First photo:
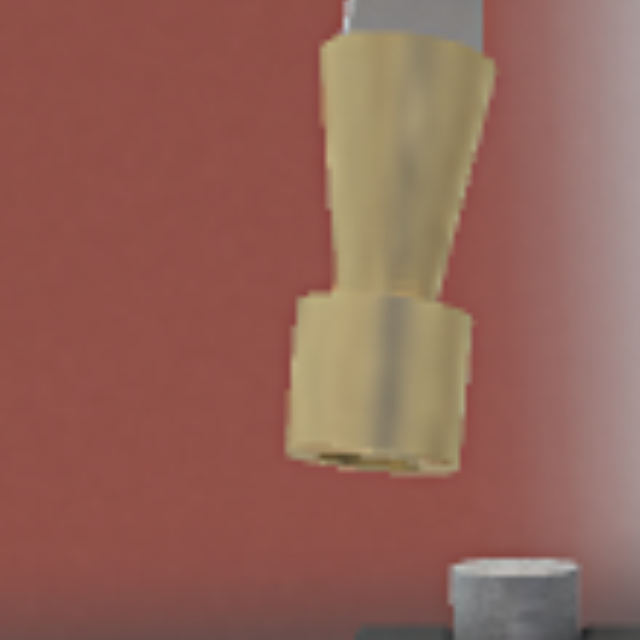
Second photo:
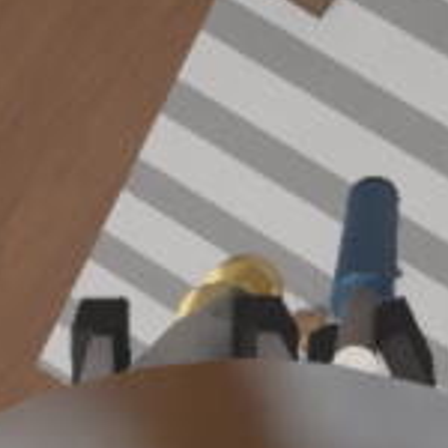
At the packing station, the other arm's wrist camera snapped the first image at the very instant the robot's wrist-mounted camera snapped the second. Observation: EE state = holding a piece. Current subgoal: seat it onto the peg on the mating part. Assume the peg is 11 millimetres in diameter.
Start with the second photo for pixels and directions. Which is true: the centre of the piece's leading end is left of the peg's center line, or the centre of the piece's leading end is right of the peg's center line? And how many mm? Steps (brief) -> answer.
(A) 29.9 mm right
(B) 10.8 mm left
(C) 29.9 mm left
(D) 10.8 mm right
Leading end at [247, 290], peg at [355, 365]
Gap along the axis ≈ 6.4 mm
Pushed straight on, it lands at [251, 279]
Its miss has a component of 120.3 px left
Scale that way ≈ 4.03 px/mm
Offset = 120.3 / 4.03 = 29.9 mm
=> C
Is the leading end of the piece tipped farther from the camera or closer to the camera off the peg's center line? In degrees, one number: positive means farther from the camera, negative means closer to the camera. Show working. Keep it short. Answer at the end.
Leading end at [247, 290]
50 mm back along its center line: [213, 335]
If it were straight, that would be at [211, 388]
The difference has a component of 49.4 px closer to the camera
At about 4.46 px/mm, that's 49.4 / 4.46 = 11.1 mm
Its back end leans asin(11.1 / 50) = 13° that way, so its leading end points farther from the camera
=> +13
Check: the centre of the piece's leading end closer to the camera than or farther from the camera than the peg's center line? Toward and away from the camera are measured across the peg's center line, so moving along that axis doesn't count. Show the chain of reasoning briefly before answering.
The second photo: leading end at [247, 290], peg at [355, 365]
The first photo: leading end at [371, 462], peg at [514, 567]
Let g be the gap along the axis, d the offset away from the second photo's camera, and s the offset to the right in the second photo
s ≈ -29.8 mm
In the second photo it looks -15.7 mm out along the axis: 0.46 g + 0.88 d + 0.11 s = -15.7
In the first photo it looks 10.8 mm out along the axis: 0.99 g - 0.12 d - 0.08 s = 10.8
Solving: g = 6.4 mm, d = -17.5 mm
=> closer
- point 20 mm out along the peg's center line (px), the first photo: [513, 330]
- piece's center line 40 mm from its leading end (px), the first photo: [407, 67]
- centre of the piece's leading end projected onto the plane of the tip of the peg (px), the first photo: [372, 524]
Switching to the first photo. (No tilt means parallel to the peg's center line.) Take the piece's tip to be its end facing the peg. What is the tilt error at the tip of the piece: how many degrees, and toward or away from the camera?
11° toward the camera
